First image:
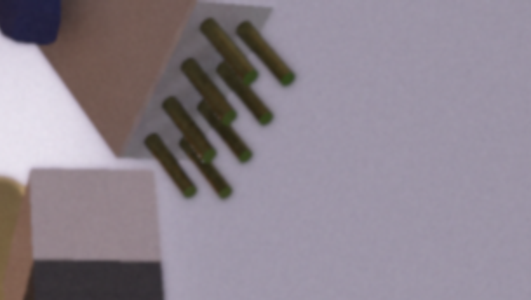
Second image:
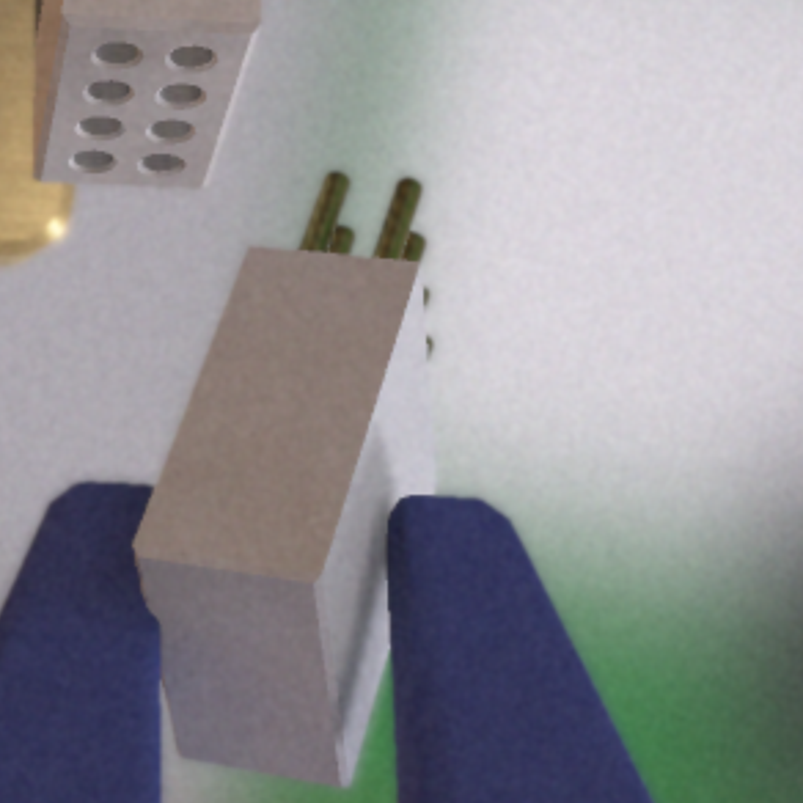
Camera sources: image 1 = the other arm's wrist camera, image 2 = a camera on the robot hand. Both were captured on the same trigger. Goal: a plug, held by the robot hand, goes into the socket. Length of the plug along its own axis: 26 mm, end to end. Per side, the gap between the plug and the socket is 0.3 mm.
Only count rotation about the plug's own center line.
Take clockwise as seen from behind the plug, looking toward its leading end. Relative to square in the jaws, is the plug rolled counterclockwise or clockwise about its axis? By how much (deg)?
Counterclockwise, 15°
